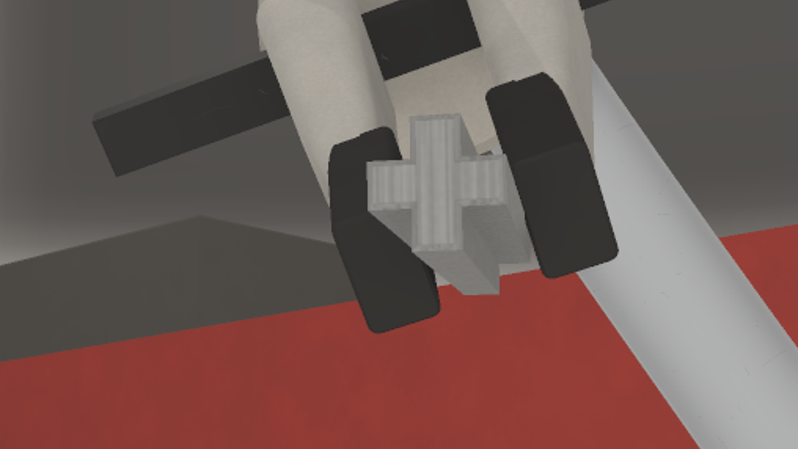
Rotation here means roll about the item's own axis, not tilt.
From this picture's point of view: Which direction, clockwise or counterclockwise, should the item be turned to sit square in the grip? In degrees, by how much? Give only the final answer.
Counterclockwise, 16.3 degrees
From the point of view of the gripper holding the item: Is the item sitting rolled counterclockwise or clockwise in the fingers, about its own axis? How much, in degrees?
Counterclockwise, 16.3 degrees
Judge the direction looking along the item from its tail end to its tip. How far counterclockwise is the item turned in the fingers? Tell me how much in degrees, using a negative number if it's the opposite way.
+16.3
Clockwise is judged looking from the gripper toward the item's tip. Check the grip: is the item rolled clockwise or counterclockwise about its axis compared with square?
Counterclockwise
